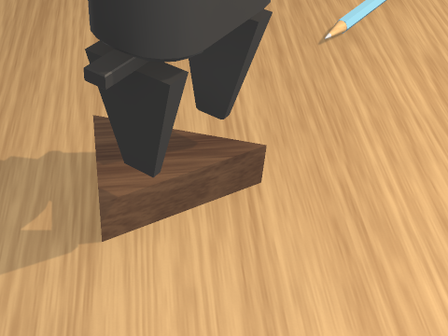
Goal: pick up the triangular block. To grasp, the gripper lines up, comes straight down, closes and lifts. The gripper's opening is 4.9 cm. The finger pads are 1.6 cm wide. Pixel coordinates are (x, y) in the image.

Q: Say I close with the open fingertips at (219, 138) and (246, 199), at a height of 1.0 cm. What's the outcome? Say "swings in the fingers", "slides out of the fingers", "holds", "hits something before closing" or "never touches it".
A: holds
